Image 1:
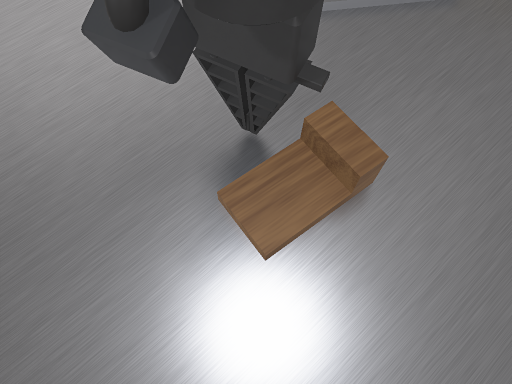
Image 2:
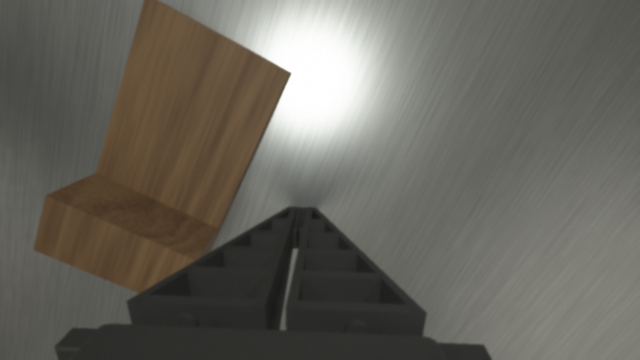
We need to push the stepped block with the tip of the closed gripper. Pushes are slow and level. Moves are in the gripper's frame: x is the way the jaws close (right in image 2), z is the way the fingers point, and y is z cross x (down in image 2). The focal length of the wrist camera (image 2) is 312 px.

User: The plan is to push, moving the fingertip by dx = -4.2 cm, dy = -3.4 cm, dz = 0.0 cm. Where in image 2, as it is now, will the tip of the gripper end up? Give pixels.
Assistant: (198, 136)

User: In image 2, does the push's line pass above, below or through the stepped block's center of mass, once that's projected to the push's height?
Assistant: Above it

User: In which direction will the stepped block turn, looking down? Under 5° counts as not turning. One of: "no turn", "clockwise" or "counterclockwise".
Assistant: counterclockwise

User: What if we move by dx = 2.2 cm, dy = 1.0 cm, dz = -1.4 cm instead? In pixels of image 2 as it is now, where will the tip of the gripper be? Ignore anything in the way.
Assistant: (353, 255)

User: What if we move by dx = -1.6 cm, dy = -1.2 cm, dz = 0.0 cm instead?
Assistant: (265, 188)

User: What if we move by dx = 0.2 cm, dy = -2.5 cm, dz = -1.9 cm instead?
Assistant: (304, 177)

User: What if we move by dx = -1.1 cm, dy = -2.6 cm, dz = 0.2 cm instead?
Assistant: (276, 157)
